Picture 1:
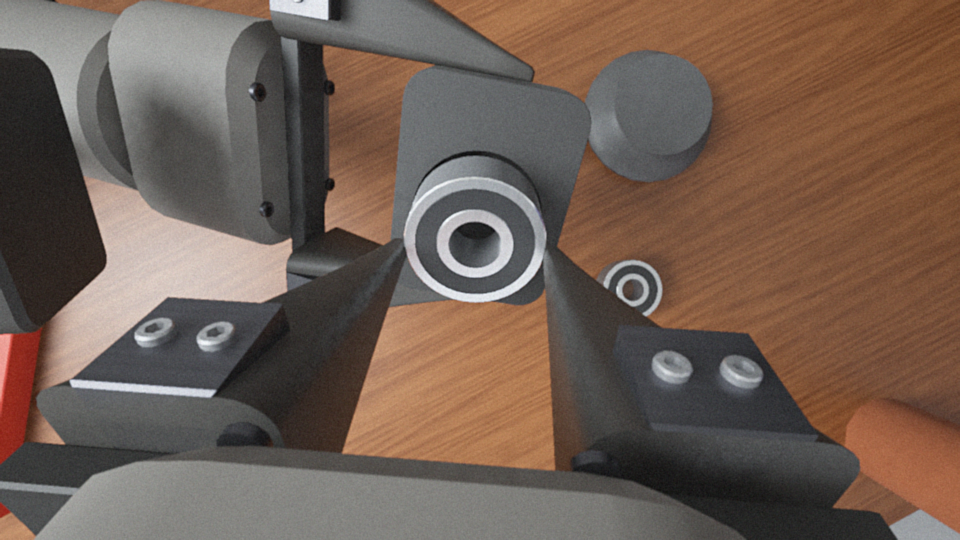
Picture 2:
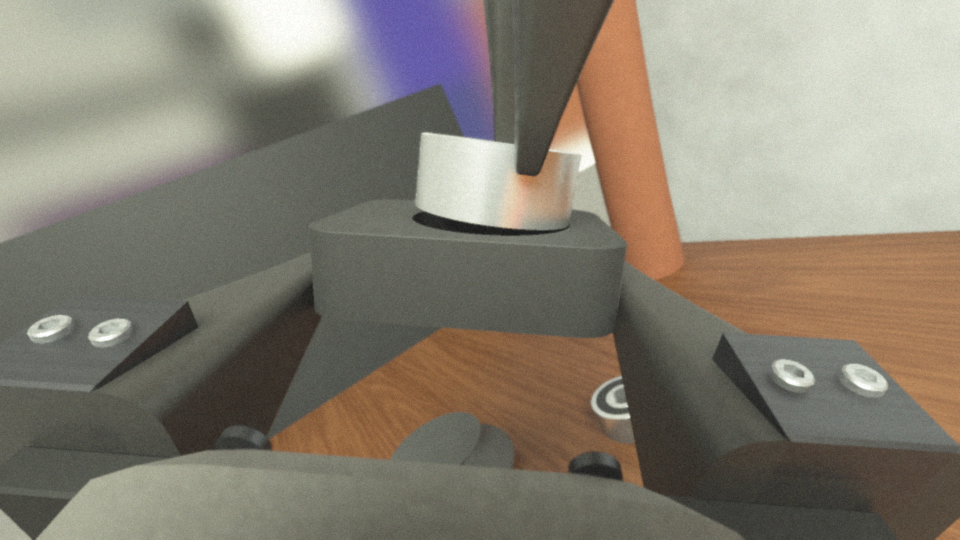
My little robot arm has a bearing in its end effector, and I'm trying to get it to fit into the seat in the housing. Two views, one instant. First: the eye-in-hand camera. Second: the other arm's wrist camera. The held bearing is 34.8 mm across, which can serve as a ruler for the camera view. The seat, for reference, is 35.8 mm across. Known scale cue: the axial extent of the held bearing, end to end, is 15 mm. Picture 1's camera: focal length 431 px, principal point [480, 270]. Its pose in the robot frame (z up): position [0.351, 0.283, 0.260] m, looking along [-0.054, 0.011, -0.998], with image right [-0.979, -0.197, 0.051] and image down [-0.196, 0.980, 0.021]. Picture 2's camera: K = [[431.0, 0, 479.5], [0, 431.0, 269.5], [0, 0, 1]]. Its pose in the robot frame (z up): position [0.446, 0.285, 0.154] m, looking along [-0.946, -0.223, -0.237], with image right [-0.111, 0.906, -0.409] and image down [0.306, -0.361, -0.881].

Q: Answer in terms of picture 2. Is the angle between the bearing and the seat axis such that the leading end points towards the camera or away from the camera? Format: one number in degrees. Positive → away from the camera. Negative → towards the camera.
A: -0.5
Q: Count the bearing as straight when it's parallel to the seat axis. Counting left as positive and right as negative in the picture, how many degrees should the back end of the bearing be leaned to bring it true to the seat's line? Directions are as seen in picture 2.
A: 4.9°
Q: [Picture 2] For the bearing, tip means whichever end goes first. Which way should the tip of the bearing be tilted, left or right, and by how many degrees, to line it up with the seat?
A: Right, 4.9 degrees
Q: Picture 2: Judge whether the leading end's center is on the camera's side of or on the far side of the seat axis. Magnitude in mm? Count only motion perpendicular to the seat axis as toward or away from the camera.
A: 0.1 mm to the camera's side
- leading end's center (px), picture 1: [476, 218]
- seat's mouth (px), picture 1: [477, 215]
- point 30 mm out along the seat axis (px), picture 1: [474, 264]
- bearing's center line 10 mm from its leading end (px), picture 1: [475, 235]
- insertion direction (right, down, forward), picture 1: [0.01, -0.46, 0.89]
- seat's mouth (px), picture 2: [490, 219]
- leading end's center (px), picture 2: [492, 212]
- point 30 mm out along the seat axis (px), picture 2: [498, 77]
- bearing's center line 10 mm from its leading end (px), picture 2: [498, 167]
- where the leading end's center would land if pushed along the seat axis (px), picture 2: [491, 219]
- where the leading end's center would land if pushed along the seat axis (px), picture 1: [476, 216]
